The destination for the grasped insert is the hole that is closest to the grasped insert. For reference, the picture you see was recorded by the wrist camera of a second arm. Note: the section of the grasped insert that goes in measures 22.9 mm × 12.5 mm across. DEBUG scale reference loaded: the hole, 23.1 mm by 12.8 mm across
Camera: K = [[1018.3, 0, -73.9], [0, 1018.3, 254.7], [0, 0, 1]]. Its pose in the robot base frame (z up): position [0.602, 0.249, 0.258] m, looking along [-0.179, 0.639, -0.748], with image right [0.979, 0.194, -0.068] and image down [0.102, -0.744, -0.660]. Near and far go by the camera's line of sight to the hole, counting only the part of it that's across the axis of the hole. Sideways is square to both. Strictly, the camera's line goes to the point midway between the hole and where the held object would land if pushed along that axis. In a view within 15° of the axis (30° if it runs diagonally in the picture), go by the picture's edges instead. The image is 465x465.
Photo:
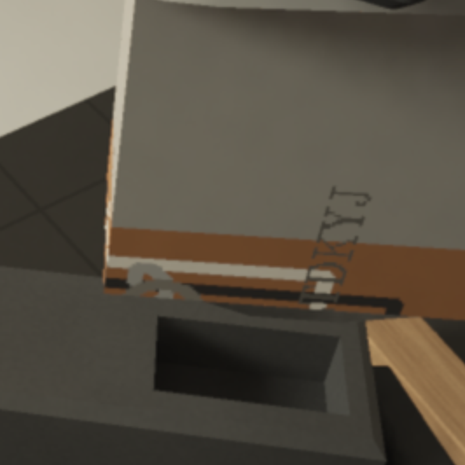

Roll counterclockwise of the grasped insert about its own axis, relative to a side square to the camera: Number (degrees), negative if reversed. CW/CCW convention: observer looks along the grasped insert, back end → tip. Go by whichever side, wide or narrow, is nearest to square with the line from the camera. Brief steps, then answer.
Across its tip, its midline runs from [247, 299] to [336, 305]
Square to the camera, that would run from [248, 290] to [336, 314]
So it's rolled about 17° counterclockwise
So: 17

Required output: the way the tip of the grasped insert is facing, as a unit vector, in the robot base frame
[0.00, -0.10, -1.00]

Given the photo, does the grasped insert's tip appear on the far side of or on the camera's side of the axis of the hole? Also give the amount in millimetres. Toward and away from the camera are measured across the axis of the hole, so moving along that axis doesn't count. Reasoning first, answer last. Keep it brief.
Tip at [291, 302], hole at [248, 363]
Gap along the axis ≈ 12.4 mm
Pushed straight in, it lands at [271, 371]
Its miss has a component of 1.4 px towards the camera
Scale that way ≈ 5.89 px/mm
Offset = 1.4 / 5.89 = 0.2 mm
So: camera's side, 0.2 mm

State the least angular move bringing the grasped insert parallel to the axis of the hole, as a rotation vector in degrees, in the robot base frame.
[0, 0, 0]

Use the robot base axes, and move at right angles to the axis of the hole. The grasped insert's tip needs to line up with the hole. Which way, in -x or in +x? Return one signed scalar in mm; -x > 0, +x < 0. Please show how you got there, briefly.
Move right ≈ -2.9 mm, along [0.97, -0.22, 0.01]
Move away from the camera ≈ 0.2 mm, along [0.22, 0.97, -0.09]
x: -2.9 × 0.97 + 0.2 × 0.22 = -2.8 mm
So: 2.8

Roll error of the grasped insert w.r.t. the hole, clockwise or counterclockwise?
counterclockwise

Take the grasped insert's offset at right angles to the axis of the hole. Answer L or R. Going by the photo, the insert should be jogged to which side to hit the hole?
L

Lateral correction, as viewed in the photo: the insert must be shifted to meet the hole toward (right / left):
Left

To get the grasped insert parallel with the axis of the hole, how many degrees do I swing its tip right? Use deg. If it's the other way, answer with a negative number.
0
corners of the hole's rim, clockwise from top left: [157, 315], [340, 336], [349, 415], [153, 390]
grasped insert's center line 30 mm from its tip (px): [354, 85]
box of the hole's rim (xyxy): [153, 315, 349, 415]
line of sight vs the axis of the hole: 43 degrees
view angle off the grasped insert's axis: 46 degrees
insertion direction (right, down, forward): [0.04, 0.73, 0.69]
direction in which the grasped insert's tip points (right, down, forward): [0.04, 0.73, 0.68]
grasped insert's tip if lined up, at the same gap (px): [267, 294]
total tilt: 0 degrees
